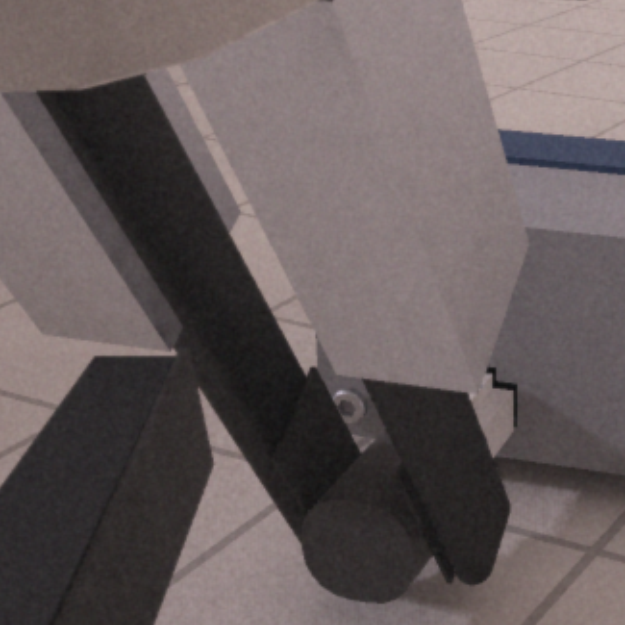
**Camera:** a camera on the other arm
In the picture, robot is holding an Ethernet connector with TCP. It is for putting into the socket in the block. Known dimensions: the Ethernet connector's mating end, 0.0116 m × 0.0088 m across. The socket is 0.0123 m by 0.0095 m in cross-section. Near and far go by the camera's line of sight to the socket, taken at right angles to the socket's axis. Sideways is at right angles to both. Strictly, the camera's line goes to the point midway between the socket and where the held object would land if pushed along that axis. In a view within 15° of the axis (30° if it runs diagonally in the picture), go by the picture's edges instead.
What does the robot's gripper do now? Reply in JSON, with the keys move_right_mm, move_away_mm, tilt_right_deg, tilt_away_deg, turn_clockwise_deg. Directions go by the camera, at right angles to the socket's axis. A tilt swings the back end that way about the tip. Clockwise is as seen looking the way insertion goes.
{"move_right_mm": -0.3, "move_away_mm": 0.2, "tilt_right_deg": 0, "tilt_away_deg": 0, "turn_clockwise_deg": 0}
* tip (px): (477, 404)
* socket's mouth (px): (478, 400)
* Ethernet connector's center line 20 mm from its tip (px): (427, 466)
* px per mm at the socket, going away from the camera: 5.6
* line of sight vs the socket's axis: 33°
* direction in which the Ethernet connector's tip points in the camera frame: [0.24, -0.31, 0.92]
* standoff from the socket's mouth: 1.4 mm
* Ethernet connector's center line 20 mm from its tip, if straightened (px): (427, 466)
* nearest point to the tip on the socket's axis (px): (475, 404)
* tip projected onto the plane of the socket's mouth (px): (480, 401)
